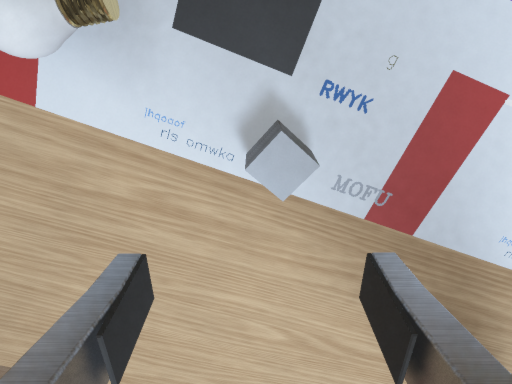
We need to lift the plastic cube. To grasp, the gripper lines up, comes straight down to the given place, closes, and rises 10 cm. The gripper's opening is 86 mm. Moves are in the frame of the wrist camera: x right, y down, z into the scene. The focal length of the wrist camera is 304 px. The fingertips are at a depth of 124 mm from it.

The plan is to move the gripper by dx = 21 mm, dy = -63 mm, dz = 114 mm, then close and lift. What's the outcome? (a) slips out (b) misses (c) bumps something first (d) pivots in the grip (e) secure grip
e

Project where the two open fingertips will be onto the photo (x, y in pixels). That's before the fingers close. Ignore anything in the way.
[227, 156] and [337, 155]

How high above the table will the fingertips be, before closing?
11 mm

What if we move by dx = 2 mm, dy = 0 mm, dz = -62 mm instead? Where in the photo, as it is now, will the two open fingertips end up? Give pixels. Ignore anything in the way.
[54, 359] and [477, 358]

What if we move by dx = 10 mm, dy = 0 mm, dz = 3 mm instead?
[177, 274] and [384, 274]
